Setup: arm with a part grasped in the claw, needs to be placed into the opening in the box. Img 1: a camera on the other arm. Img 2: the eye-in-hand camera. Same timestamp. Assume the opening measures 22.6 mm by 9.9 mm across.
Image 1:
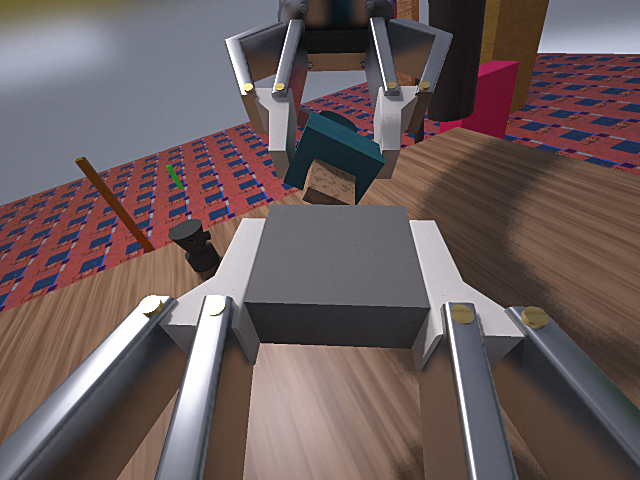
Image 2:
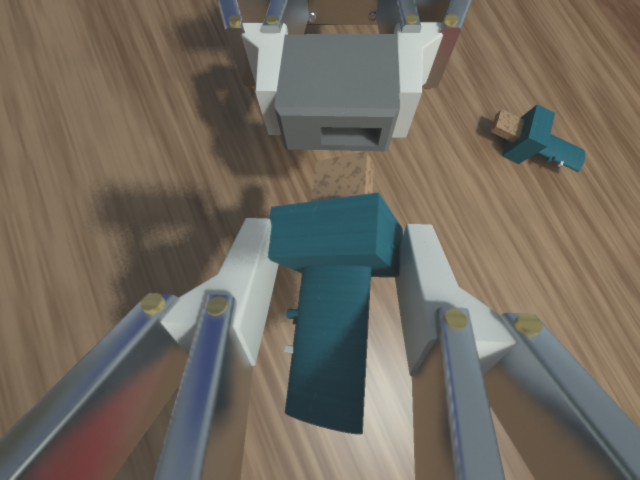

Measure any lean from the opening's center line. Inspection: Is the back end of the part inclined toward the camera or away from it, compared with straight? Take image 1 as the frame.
The back end is inclined 2° away from the camera.

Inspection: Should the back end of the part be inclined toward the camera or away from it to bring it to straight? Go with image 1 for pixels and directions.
The back end should be inclined 2° toward the camera.

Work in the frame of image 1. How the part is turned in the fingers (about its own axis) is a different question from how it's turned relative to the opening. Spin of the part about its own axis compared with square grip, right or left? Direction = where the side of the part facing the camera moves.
Right

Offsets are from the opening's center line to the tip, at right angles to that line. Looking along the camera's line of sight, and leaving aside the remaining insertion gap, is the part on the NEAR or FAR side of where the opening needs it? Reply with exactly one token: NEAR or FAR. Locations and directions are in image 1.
NEAR

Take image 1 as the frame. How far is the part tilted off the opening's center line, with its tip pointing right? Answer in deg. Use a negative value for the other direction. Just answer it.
-3

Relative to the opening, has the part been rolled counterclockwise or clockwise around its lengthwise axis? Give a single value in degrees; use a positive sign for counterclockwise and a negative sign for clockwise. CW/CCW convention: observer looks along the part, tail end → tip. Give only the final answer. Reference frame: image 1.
25
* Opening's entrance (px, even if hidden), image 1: (321, 228)
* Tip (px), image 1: (327, 203)
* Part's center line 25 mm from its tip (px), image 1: (332, 170)
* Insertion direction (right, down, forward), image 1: [-0.05, 0.72, -0.69]
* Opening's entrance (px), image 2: (350, 136)
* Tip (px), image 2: (344, 161)
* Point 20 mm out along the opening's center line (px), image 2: (348, 181)
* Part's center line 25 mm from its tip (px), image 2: (338, 225)
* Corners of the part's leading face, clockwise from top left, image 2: (317, 161), (366, 150), (372, 161), (325, 170)
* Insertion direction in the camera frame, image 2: [0.06, -0.94, 0.34]
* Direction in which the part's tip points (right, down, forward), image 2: [0.10, -0.95, 0.30]
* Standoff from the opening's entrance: 12 mm
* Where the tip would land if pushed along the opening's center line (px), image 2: (345, 133)
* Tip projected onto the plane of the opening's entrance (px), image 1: (326, 224)

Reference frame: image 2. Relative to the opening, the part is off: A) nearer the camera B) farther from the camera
A

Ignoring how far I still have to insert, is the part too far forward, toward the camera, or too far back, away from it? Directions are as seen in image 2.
It's too far forward.
